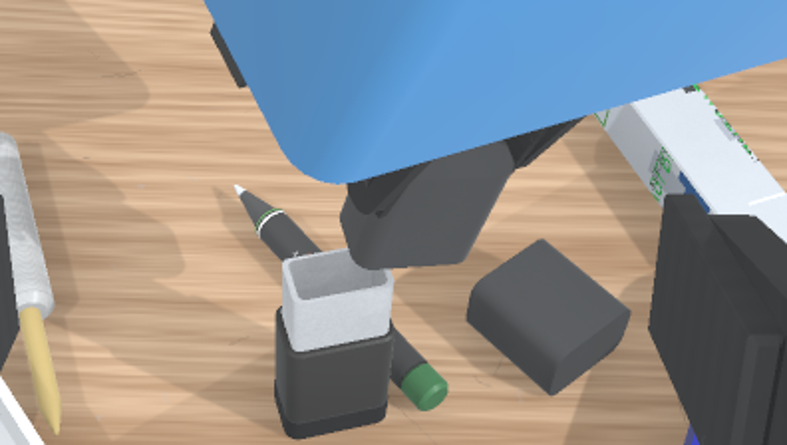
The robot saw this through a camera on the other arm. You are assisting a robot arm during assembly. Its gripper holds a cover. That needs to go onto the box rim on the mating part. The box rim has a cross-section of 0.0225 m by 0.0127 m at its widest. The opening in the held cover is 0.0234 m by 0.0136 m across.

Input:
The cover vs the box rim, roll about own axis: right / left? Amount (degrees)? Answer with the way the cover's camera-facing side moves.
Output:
0.4° left
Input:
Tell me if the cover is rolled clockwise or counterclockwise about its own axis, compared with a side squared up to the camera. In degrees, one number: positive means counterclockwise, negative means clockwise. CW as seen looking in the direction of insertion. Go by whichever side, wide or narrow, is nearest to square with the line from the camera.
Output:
+35.1
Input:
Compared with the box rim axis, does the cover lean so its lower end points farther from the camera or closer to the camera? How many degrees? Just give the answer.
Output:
1.4° farther
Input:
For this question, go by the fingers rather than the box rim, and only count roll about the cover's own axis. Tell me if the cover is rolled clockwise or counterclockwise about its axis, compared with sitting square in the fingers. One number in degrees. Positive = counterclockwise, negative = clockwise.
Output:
-15.4
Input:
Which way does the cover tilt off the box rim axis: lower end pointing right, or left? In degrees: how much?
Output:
11.7° left
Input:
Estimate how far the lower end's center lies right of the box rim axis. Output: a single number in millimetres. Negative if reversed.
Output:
+13
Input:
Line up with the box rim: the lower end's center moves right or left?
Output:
Left
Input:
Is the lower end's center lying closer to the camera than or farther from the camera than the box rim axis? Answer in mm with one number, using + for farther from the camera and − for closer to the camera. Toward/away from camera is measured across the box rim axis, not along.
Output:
+10
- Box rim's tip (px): [337, 272]
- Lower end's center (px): [403, 235]
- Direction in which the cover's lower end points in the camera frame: [-0.23, 0.57, 0.79]
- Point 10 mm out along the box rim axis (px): [339, 242]
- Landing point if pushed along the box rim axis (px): [402, 244]
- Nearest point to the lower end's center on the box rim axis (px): [338, 263]
